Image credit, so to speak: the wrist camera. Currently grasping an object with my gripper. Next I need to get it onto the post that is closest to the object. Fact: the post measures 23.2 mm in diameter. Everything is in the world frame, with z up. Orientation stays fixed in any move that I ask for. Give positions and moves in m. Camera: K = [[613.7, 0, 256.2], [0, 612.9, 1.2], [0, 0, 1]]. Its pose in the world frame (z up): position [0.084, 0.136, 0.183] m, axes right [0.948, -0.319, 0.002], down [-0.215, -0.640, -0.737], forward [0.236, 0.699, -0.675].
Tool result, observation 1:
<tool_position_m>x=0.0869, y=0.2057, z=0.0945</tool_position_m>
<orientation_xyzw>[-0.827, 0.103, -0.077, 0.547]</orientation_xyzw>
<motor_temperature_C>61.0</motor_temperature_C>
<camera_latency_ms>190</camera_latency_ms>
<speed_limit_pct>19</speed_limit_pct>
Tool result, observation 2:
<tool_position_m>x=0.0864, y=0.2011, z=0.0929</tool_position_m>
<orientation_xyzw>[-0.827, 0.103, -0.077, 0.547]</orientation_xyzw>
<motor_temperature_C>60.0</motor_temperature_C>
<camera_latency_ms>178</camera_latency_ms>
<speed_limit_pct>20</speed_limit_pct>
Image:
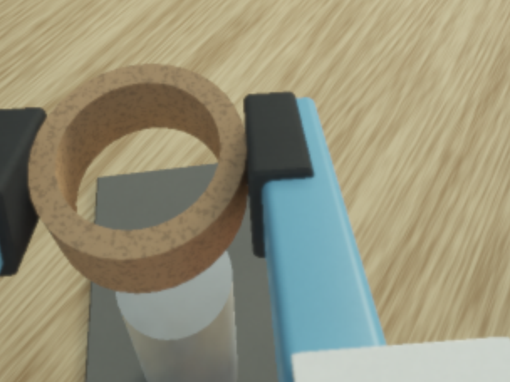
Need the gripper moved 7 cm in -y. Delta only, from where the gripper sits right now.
x=0.0000, y=-0.0700, z=0.0000
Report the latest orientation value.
[-0.827, 0.103, -0.077, 0.547]
